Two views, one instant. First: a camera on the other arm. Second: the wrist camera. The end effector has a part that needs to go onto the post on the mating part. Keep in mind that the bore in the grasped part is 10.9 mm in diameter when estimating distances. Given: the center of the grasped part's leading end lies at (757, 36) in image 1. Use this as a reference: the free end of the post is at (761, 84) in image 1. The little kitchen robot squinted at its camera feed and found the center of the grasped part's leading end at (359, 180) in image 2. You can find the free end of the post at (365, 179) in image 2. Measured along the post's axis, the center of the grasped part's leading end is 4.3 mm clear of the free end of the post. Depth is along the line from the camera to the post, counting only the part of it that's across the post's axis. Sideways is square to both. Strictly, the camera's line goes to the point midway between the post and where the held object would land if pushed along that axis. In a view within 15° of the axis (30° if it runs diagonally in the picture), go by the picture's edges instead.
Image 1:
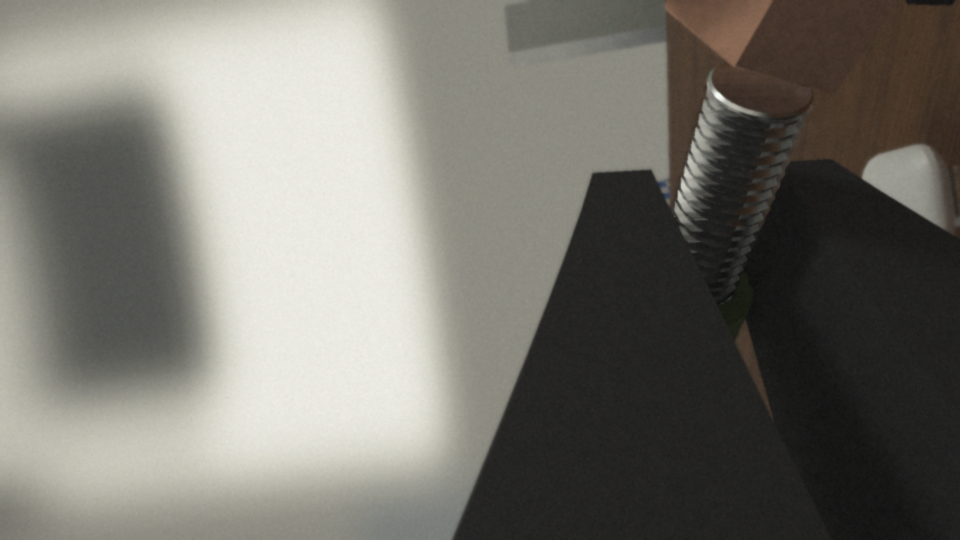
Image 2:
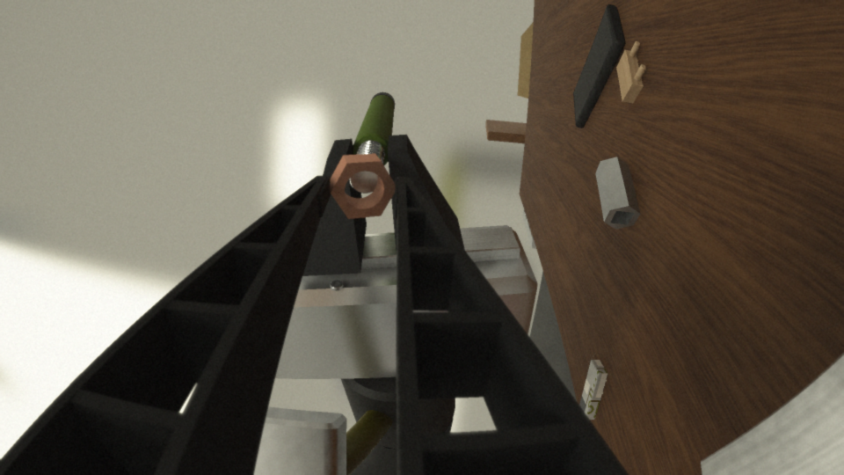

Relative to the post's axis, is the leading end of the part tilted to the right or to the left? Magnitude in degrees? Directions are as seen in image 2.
Left, 14 degrees
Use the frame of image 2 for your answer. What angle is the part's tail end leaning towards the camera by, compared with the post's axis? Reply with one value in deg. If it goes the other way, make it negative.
6
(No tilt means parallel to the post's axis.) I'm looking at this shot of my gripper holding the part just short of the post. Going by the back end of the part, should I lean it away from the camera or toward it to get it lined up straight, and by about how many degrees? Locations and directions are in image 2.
Away from the camera, 6°
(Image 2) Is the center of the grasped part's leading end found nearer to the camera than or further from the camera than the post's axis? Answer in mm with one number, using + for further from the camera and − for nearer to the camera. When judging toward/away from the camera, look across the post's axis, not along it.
-1
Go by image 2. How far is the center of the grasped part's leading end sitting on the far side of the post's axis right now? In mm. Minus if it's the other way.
-1
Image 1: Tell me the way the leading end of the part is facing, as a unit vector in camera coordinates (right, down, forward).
[-0.27, 0.69, 0.67]
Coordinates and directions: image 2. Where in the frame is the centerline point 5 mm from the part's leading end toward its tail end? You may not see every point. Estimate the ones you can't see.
(362, 186)
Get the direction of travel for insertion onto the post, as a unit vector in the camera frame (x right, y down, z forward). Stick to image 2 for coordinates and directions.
[-0.05, -0.49, 0.87]
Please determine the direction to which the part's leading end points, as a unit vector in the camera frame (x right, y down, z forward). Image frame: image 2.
[-0.30, -0.44, 0.85]
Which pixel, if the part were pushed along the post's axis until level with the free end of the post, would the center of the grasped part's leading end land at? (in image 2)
(360, 175)
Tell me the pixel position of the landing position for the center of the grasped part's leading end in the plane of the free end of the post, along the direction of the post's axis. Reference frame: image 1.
(743, 77)
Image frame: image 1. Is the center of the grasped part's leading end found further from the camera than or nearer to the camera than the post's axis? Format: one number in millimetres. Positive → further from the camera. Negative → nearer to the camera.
1
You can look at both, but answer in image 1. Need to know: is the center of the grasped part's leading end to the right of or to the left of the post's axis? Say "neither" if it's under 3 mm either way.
neither
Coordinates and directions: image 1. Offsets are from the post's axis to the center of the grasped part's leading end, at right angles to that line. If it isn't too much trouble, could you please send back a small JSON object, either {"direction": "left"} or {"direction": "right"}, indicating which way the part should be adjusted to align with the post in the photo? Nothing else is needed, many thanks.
{"direction": "right"}
